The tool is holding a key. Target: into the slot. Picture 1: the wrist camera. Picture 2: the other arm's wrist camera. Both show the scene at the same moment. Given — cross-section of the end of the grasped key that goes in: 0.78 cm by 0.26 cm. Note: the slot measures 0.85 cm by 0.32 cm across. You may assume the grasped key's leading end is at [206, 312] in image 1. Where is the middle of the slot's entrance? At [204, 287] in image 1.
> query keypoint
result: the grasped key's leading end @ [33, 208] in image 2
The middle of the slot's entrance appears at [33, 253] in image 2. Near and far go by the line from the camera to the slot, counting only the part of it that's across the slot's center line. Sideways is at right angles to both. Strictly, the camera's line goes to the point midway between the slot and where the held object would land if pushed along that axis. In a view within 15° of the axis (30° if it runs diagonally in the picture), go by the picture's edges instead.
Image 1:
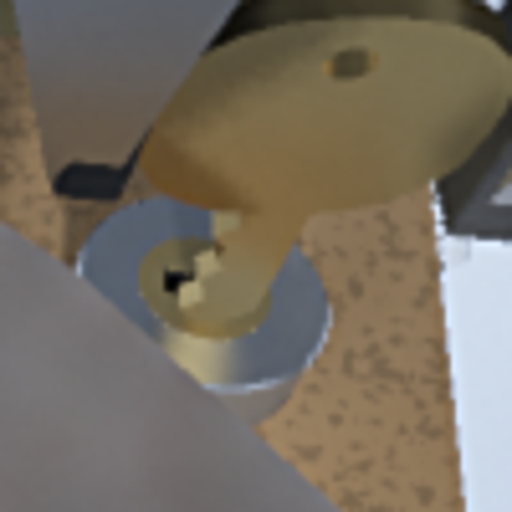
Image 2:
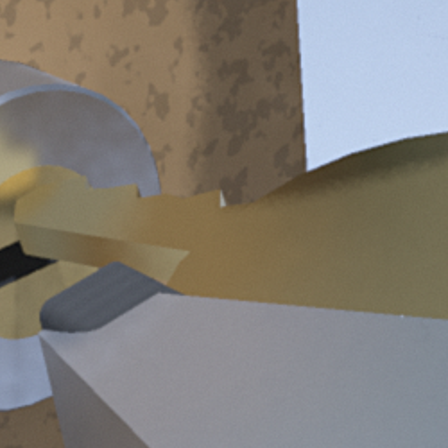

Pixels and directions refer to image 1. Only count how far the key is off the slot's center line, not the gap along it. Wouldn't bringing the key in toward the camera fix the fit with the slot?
No
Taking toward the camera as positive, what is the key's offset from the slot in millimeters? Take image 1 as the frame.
3.8 mm
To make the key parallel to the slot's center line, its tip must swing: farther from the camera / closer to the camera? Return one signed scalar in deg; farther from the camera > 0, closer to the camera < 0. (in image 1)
-12
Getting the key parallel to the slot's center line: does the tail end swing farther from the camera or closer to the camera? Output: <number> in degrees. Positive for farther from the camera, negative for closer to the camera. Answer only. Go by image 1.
12
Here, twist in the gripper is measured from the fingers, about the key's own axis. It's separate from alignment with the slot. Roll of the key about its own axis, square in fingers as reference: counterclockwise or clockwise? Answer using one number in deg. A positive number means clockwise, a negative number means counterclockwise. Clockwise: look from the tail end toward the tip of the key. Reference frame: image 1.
-2
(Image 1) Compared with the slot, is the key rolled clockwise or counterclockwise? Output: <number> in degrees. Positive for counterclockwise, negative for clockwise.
6
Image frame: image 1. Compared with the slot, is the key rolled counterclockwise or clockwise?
counterclockwise
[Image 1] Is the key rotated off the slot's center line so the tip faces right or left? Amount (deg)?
0°
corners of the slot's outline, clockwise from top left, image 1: [163, 268], [245, 282], [245, 306], [162, 292]
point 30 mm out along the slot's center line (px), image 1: [317, 73]
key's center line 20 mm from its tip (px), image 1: [261, 208]
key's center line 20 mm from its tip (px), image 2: [223, 237]
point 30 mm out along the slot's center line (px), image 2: [321, 410]
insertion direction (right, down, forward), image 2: [-0.59, -0.25, 0.77]
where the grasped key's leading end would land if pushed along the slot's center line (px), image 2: [27, 205]
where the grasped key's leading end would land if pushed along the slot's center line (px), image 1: [203, 316]
